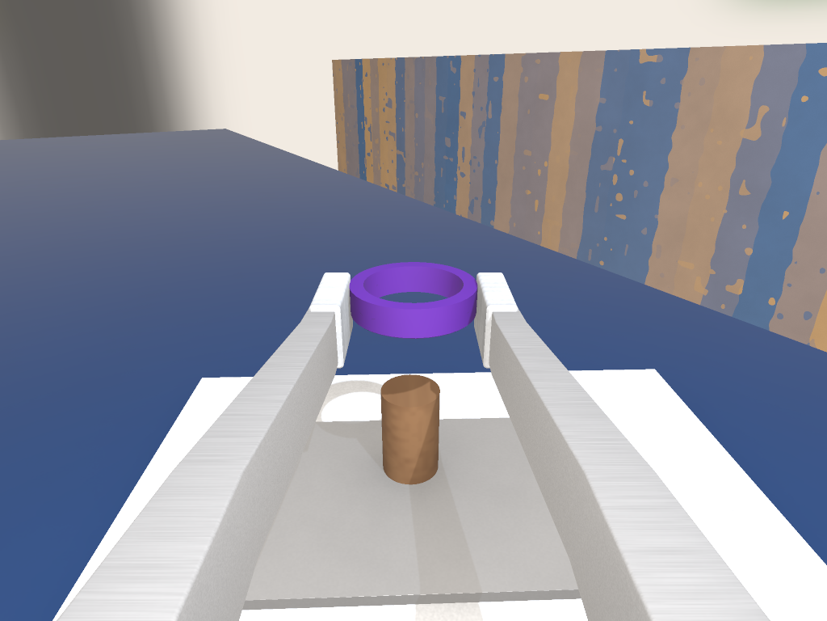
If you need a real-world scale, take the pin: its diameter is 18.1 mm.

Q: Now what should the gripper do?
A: It's lined up and straight, so push it straight on.
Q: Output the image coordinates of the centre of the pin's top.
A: [410, 390]
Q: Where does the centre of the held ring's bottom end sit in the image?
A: [413, 310]
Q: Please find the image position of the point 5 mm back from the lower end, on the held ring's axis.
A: [413, 294]
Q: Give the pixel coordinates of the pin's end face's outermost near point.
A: [410, 407]
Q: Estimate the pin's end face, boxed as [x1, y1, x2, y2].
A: [380, 374, 439, 406]
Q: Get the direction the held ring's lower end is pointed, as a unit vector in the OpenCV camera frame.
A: [0.00, 0.91, 0.41]
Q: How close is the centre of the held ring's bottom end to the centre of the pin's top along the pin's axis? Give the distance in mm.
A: 27 mm
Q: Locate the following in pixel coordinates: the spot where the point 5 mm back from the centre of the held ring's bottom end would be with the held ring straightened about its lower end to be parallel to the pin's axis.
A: [413, 294]
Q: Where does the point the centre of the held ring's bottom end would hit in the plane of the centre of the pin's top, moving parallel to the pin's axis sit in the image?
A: [413, 390]
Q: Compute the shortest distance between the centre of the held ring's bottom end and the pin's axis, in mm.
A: 1 mm
